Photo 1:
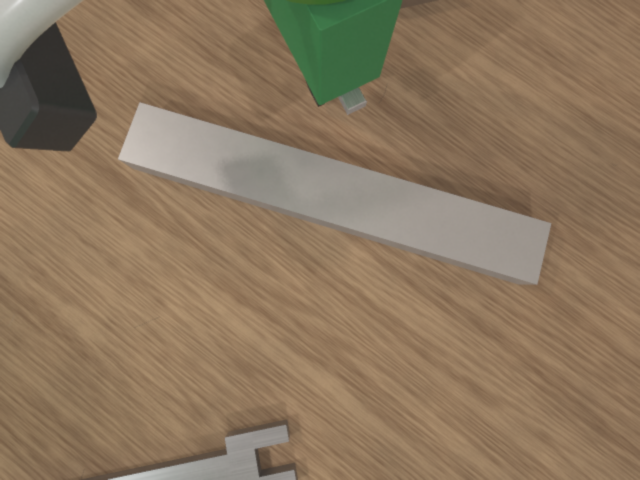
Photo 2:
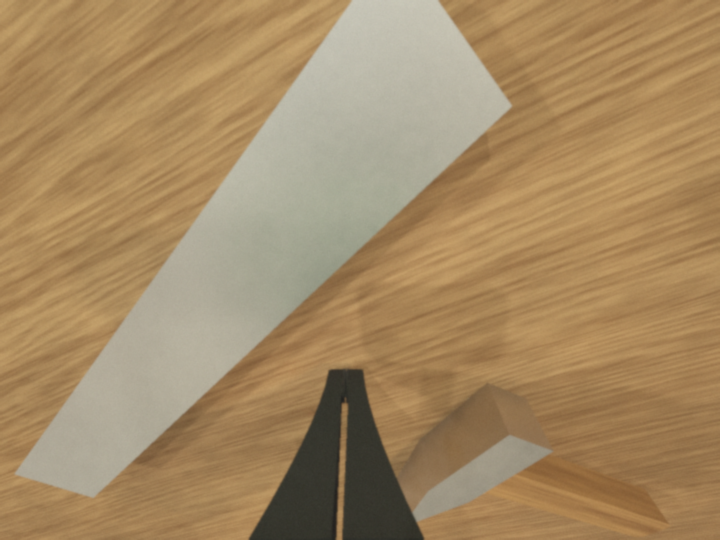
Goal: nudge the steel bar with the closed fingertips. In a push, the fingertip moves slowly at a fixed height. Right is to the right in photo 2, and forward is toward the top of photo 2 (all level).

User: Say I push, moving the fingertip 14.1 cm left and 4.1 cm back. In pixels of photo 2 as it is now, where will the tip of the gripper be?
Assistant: (79, 425)

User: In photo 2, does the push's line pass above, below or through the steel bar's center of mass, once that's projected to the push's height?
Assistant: Below it

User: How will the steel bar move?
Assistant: It slides, and turns clockwise by about 10° (seen from above).

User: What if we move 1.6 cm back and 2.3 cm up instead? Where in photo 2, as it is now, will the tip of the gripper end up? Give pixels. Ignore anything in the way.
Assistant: (345, 442)

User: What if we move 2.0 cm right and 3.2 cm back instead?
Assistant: (386, 413)

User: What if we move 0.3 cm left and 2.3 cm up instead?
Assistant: (336, 419)
